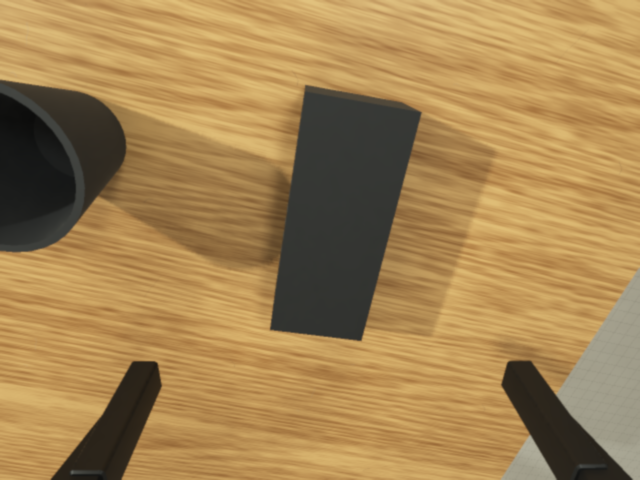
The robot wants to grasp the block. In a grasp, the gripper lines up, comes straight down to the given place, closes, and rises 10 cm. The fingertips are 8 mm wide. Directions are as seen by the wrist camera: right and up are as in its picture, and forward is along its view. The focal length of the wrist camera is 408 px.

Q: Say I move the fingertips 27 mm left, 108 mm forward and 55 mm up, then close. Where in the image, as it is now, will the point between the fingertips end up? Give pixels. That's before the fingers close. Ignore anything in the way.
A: (281, 217)

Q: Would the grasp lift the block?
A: No.
